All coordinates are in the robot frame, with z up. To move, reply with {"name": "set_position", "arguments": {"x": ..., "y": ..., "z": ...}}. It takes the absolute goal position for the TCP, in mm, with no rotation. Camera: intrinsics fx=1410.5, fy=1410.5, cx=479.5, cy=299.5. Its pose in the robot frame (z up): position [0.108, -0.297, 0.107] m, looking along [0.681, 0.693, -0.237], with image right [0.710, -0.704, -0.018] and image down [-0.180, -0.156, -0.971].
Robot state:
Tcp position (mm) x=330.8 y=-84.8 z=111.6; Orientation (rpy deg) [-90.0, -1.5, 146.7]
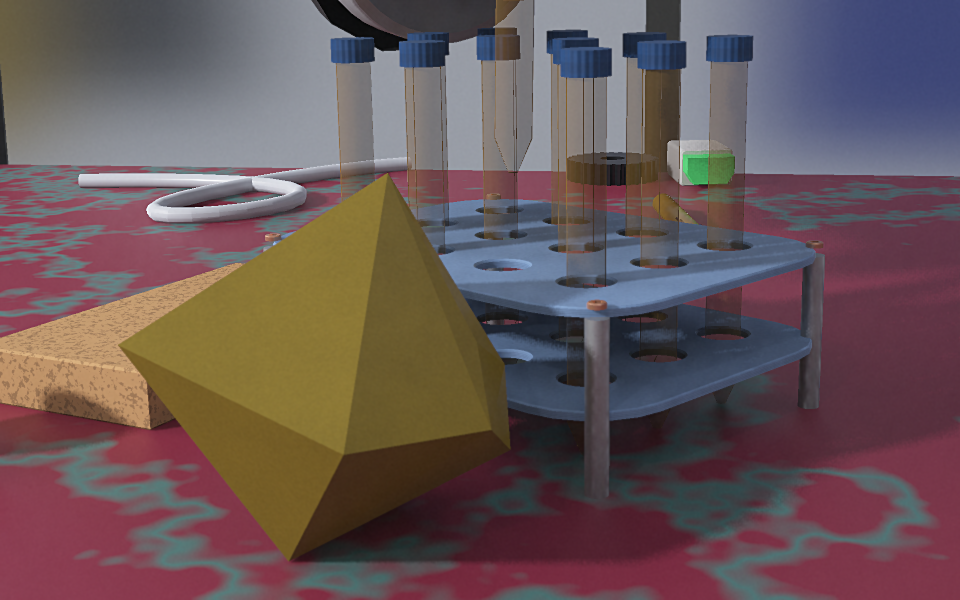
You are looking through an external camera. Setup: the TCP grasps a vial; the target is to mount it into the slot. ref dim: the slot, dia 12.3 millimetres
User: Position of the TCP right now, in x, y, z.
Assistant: x=330.8 y=-84.8 z=111.6
